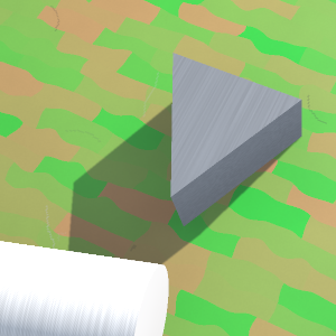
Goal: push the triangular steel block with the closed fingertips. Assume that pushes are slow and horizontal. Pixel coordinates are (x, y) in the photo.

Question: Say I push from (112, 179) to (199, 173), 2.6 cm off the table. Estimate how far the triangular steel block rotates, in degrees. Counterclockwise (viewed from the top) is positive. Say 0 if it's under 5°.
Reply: 37
